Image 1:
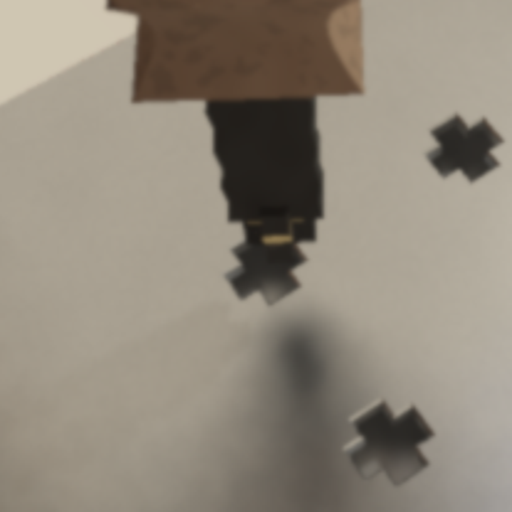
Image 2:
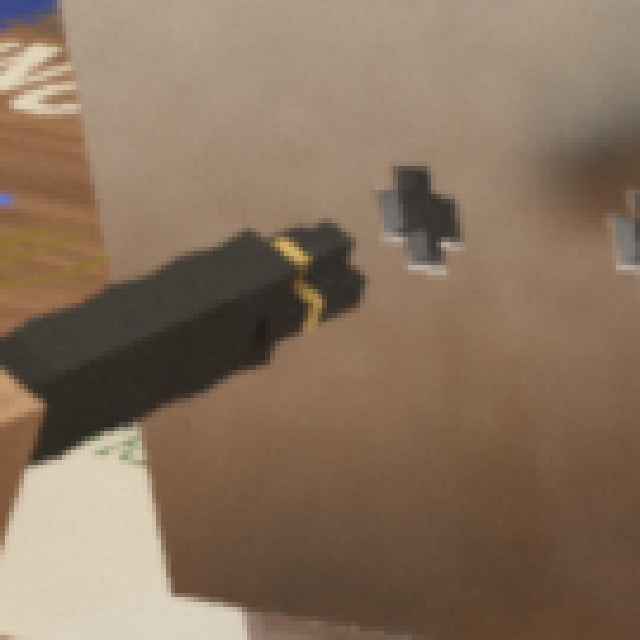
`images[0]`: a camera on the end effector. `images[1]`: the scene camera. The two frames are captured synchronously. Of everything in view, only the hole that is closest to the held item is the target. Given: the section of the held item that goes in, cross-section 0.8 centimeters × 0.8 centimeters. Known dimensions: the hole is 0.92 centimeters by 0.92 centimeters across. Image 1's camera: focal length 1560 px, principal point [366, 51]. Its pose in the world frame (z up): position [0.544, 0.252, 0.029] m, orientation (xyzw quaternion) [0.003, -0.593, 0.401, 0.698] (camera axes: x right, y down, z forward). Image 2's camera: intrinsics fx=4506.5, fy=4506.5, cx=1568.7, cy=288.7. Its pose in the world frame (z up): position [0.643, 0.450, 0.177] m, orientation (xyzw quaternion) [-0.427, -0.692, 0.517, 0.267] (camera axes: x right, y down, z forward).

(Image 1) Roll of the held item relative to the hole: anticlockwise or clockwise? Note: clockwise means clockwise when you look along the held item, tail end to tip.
Clockwise

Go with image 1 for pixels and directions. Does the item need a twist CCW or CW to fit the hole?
It needs a 32° twist CCW.

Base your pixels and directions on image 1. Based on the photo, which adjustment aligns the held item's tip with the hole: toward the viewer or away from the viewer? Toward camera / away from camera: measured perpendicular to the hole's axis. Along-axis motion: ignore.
Away

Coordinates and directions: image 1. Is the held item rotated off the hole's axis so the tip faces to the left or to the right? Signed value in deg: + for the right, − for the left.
0

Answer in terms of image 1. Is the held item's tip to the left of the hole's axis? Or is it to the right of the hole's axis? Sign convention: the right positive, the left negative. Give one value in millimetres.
2.6

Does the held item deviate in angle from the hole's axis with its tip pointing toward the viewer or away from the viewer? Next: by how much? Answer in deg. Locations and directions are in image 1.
0 deg

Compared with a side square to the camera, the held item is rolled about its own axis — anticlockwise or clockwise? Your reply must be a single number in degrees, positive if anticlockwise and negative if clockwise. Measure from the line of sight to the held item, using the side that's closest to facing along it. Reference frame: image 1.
-8
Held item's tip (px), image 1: [281, 232]
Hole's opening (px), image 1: [264, 266]
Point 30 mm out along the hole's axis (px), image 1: [242, 141]
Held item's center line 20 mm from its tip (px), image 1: [268, 143]
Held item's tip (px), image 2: [331, 264]
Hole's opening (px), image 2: [417, 218]
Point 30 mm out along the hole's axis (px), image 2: [161, 328]
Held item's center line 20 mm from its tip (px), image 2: [154, 341]
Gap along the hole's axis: 14.6 mm
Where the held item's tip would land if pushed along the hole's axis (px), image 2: [452, 212]
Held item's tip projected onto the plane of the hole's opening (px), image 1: [289, 288]
